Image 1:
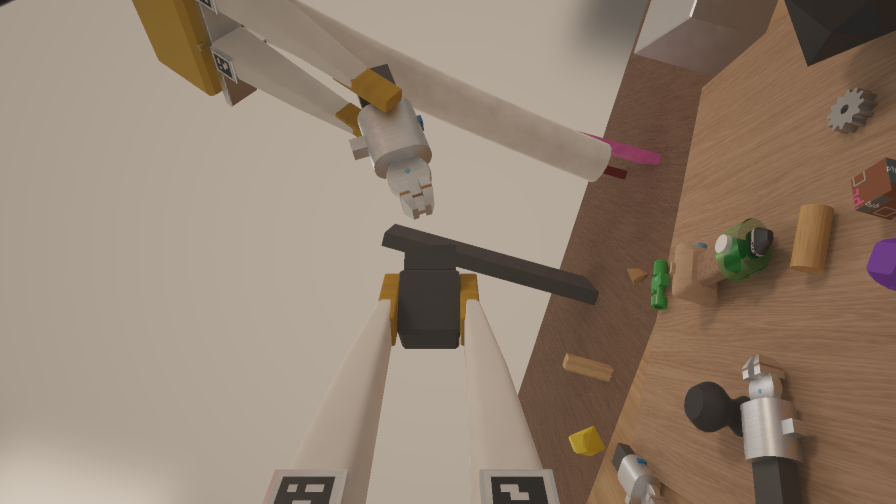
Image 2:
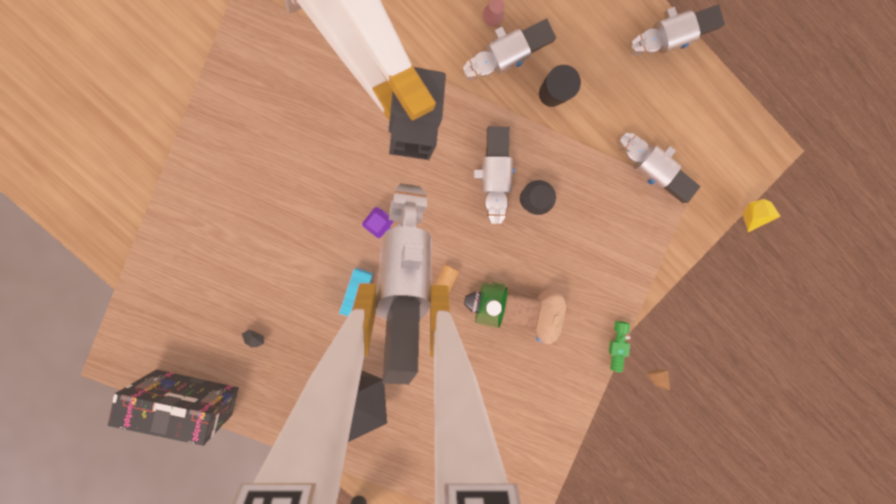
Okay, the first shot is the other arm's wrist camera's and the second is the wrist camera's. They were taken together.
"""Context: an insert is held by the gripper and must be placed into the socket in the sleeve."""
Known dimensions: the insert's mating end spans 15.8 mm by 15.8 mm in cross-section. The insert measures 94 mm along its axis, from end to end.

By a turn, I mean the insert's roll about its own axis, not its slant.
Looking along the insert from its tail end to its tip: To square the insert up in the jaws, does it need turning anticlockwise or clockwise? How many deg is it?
10.9 degrees anticlockwise

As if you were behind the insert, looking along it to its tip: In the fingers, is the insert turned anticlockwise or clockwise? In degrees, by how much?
10.9 degrees clockwise

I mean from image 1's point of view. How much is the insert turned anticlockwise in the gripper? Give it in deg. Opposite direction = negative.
+10.9
